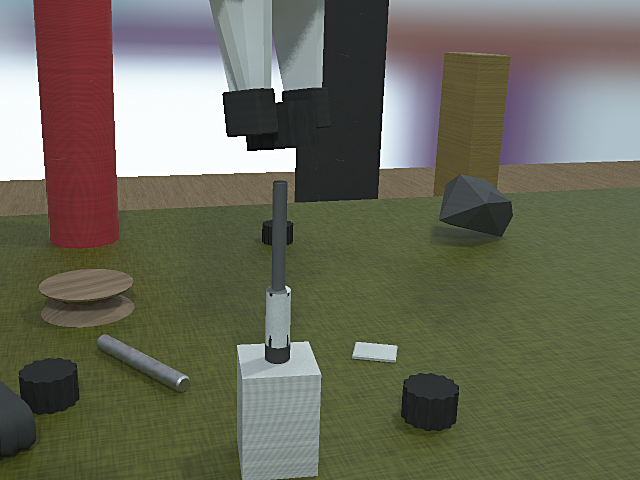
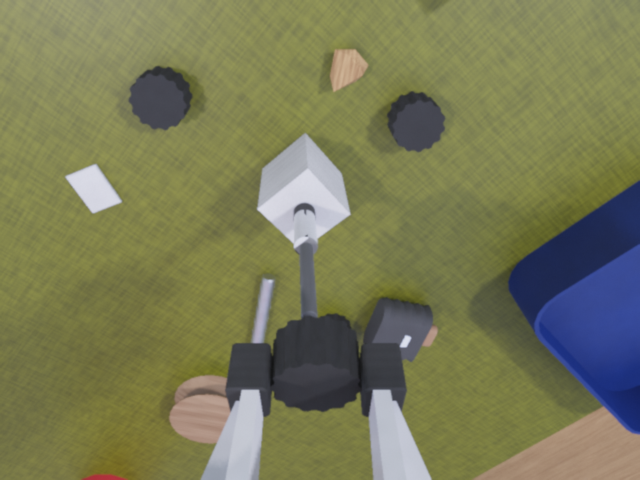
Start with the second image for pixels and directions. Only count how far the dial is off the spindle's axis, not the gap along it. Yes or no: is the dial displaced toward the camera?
Yes

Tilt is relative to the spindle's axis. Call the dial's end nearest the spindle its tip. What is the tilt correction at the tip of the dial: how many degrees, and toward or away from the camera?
9° away from the camera

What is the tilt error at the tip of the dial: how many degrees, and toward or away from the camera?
9° toward the camera

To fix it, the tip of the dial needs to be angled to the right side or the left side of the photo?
It needs to be angled to the left side.

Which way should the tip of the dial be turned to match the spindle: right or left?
Left

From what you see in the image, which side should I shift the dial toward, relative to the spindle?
The left
